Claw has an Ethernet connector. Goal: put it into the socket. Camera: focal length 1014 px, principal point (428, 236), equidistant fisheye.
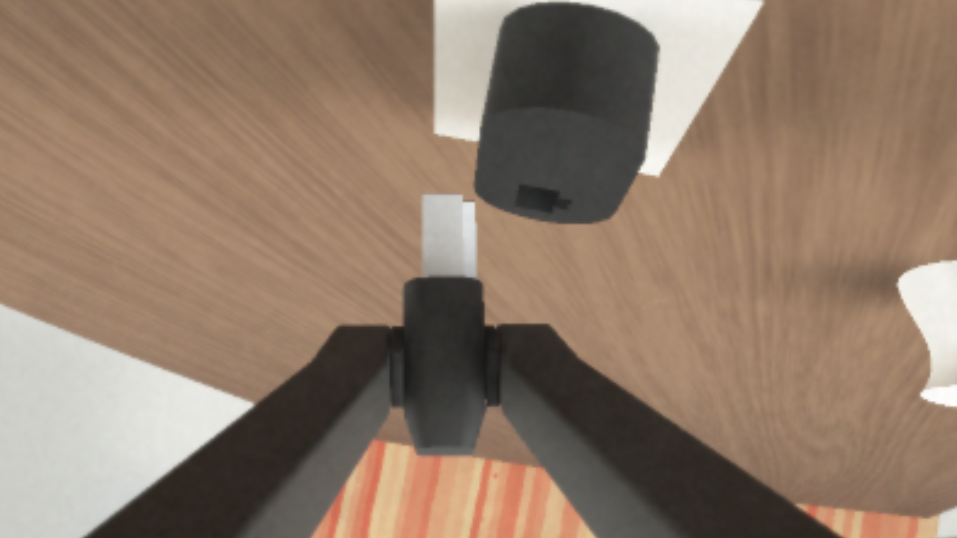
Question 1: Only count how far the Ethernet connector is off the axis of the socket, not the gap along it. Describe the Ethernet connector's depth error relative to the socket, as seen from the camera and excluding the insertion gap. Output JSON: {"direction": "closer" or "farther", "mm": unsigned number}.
{"direction": "farther", "mm": 3.3}

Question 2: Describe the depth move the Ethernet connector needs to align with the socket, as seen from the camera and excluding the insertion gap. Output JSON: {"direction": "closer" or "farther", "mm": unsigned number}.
{"direction": "closer", "mm": 3.3}

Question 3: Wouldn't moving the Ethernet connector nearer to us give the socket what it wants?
Yes

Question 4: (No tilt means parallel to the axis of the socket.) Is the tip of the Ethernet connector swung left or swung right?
It's swung left.

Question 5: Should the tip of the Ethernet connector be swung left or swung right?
It should be swung right.

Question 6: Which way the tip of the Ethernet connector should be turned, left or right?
It should be turned to the right.

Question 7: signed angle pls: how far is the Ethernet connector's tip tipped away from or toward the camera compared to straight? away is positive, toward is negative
+4°

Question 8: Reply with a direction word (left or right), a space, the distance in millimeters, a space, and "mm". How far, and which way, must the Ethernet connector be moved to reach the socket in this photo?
right 15.6 mm

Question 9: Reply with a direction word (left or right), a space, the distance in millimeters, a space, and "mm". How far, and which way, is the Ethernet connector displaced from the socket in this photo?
left 15.6 mm
